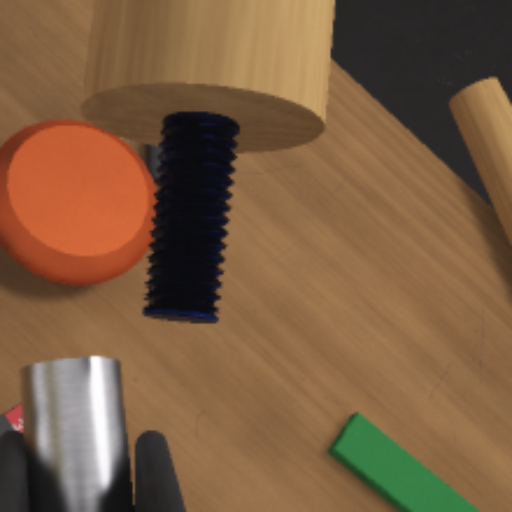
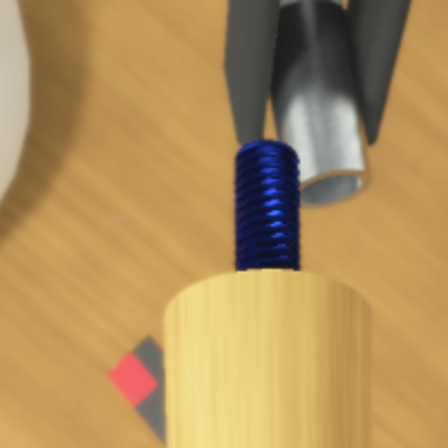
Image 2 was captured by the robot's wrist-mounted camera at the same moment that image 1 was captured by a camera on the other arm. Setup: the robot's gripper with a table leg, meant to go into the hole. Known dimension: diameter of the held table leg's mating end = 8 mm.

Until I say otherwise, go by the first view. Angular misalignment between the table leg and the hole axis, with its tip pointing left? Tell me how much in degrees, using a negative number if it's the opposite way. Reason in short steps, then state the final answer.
Tip at [179, 319]
20 mm back along its center line: [201, 120]
If it were straight, that would be at [159, 128]
The difference has a component of 39.9 px right
At about 9.92 px/mm, that's 39.9 / 9.92 = 4.0 mm
Its tail end leans asin(4.0 / 20) = 12° that way, so its tip points left
So: +12
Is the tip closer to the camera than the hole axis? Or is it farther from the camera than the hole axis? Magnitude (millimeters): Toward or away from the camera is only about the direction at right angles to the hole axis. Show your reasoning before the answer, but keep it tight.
The first view: tip at [179, 319], hole at [69, 367]
The second view: tip at [266, 158], hole at [329, 189]
Let g be the gap along the axis, d the offset away from the first view's camera, and s the offset to the right in the first view
s ≈ 12.1 mm
In the first view it looks 3.8 mm out along the axis: 0.99 g - 0.16 d + 0.01 s = 3.8
In the second view it looks -4.8 mm out along the axis: 0.93 g + 0.34 d - 0.12 s = -4.8
Solving: g = 1.5 mm, d = -13.9 mm
So: Closer, 13.9 mm
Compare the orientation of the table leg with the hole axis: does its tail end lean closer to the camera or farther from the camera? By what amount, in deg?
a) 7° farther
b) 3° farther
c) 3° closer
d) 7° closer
d
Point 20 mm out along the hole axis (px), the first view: [54, 198]
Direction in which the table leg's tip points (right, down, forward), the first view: [-0.11, 0.99, -0.02]
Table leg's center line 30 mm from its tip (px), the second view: [269, 407]
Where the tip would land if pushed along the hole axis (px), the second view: [264, 145]
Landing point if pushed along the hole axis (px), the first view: [181, 333]
